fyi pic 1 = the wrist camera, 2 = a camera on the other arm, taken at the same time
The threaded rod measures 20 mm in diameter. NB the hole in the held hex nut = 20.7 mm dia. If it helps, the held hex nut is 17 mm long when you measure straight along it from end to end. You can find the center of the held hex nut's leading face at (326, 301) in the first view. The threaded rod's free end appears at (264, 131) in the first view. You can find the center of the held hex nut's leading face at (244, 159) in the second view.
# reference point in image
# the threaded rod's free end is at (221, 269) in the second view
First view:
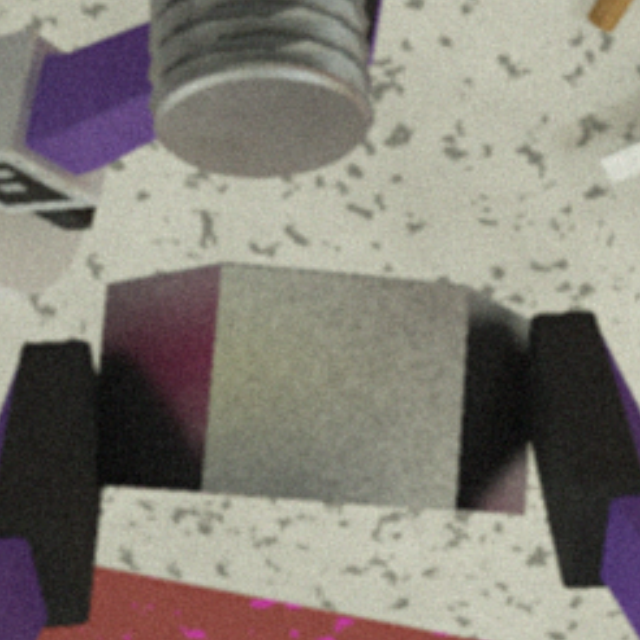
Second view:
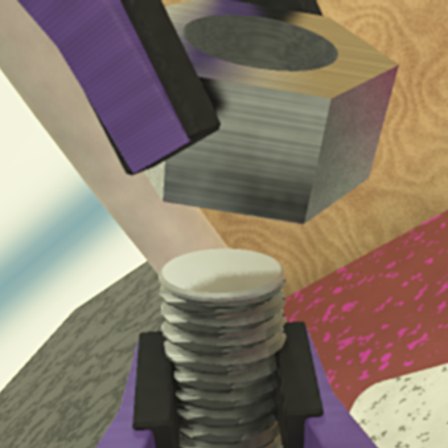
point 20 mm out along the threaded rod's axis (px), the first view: (273, 342)
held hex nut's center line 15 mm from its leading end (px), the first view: (313, 477)
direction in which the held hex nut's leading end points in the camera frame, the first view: [0.07, -0.99, 0.14]
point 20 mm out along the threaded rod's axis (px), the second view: (217, 135)
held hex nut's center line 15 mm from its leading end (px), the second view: (259, 56)
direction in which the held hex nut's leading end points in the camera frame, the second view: [-0.14, 0.76, 0.63]
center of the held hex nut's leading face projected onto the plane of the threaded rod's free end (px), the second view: (246, 261)
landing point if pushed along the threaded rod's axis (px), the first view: (316, 138)
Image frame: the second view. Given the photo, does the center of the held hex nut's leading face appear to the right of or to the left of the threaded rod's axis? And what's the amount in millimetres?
right, 4 mm
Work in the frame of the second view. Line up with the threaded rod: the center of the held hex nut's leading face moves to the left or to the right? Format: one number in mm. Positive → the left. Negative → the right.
4
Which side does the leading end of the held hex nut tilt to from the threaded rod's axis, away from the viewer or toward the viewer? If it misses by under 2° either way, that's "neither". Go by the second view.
away
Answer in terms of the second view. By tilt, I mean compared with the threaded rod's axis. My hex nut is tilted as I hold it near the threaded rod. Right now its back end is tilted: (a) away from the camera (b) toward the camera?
b
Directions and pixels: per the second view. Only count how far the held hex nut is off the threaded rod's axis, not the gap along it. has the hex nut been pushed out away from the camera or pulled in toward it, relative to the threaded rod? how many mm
pushed out away from the camera, 3 mm
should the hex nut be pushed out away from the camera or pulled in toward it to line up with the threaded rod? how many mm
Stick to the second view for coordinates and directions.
pulled in toward the camera, 3 mm
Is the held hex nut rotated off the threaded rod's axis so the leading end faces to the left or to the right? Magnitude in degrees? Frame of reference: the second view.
left, 8°
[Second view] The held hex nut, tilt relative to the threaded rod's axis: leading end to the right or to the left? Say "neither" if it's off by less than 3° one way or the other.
left
